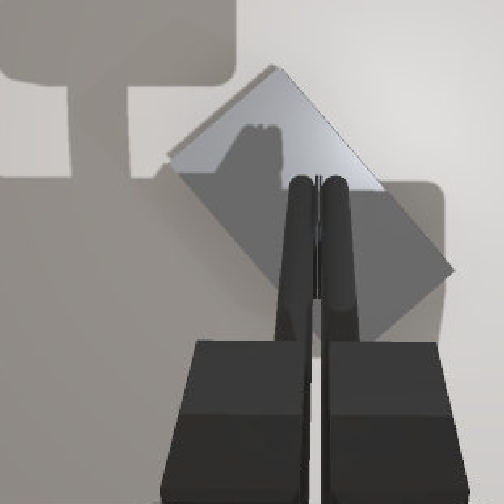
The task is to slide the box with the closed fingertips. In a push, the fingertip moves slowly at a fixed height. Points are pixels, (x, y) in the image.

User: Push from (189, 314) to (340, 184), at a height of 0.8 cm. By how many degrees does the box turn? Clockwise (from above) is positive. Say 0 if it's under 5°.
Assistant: 0
